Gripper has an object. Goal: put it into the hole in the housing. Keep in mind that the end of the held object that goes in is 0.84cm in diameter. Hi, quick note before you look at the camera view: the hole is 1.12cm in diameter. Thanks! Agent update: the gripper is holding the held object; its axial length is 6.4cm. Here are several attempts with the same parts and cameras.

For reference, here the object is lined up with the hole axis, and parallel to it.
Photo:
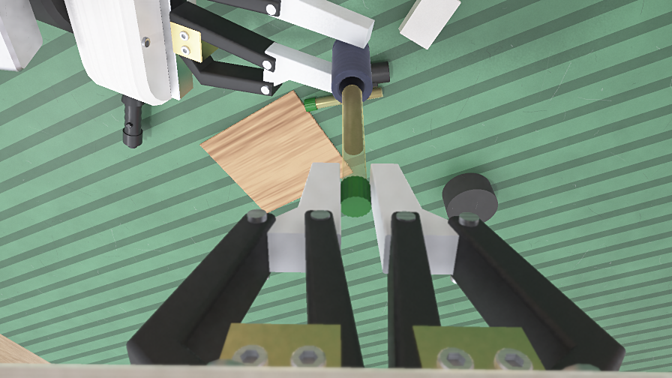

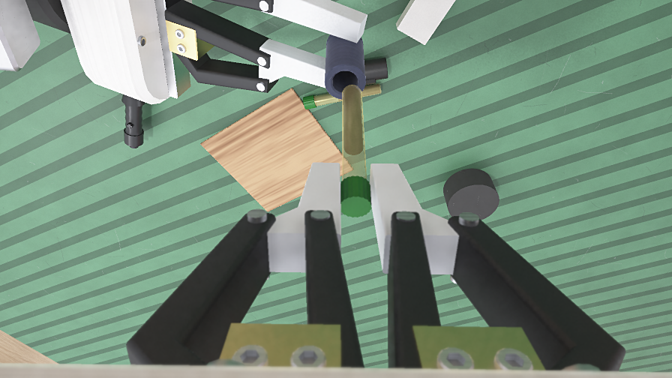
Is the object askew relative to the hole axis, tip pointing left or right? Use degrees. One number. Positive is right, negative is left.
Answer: 0.0
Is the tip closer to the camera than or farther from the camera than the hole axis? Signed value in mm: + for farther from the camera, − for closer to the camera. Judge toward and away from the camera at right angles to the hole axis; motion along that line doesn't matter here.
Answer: 1.4
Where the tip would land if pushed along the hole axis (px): (351, 85)

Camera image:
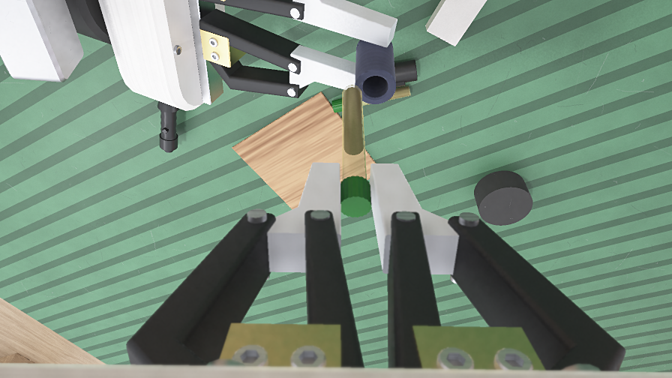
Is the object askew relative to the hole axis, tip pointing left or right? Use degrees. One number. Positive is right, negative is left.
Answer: -2.5
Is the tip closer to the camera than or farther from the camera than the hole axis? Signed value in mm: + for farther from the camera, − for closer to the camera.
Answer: -0.8
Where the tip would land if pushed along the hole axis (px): (352, 86)

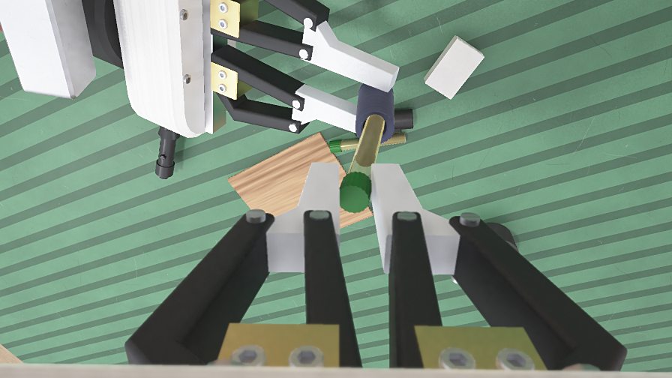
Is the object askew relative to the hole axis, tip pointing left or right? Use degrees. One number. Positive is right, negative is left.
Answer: 5.9
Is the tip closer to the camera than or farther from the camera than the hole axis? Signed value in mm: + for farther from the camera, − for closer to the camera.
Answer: -3.9
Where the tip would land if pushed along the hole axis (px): (375, 121)
